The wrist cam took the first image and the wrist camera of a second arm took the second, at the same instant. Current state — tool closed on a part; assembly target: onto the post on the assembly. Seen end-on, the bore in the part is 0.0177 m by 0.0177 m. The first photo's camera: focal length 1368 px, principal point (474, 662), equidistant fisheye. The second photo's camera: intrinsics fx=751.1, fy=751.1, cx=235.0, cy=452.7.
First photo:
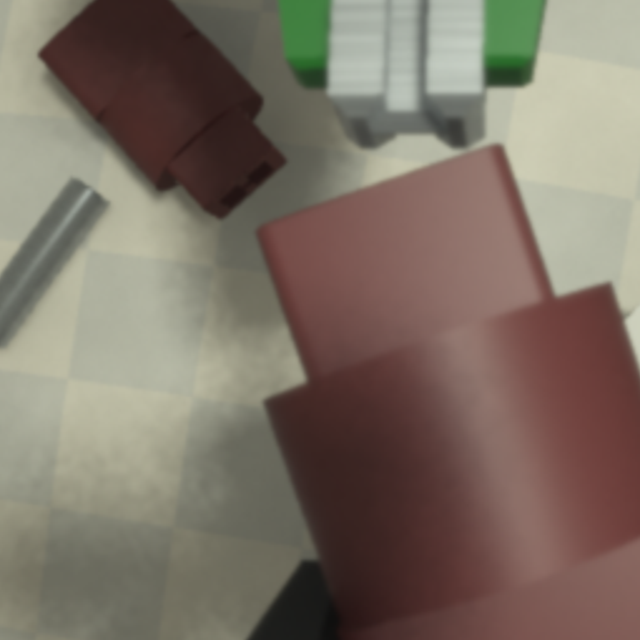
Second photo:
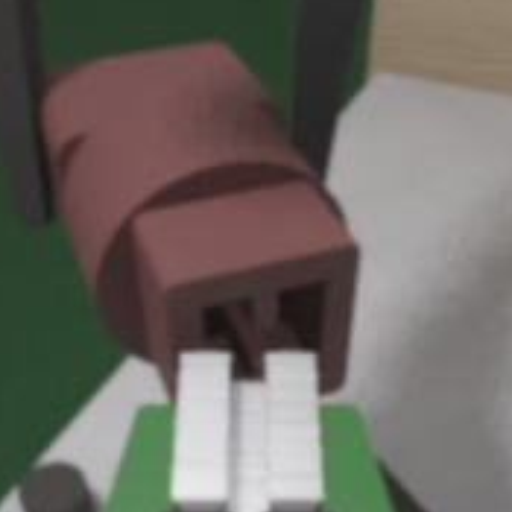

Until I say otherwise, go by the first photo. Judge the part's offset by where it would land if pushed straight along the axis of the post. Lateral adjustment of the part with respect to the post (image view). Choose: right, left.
Right
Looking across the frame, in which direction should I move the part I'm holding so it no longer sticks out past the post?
To the right.
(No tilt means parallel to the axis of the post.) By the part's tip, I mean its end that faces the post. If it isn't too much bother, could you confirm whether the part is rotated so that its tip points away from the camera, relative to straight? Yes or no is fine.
No
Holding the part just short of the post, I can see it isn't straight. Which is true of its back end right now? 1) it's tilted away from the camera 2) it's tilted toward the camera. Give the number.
1
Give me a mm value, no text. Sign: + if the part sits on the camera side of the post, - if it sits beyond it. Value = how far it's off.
-1
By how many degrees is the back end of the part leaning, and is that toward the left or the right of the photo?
20°, toward the right.
